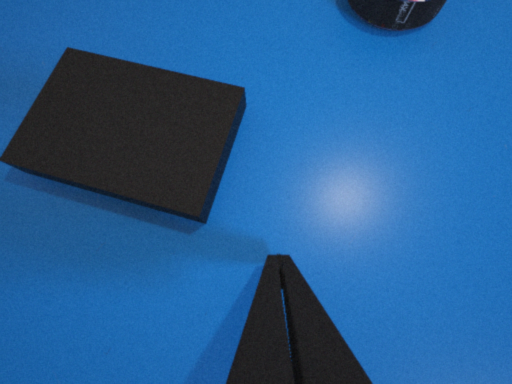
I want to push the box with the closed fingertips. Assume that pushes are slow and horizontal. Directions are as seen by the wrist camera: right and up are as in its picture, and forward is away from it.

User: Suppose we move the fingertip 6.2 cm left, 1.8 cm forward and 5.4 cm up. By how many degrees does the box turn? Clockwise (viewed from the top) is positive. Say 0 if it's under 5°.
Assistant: 0

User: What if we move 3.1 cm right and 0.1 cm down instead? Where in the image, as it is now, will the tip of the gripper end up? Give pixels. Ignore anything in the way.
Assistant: (328, 264)

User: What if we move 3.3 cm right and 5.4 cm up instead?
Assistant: (330, 176)
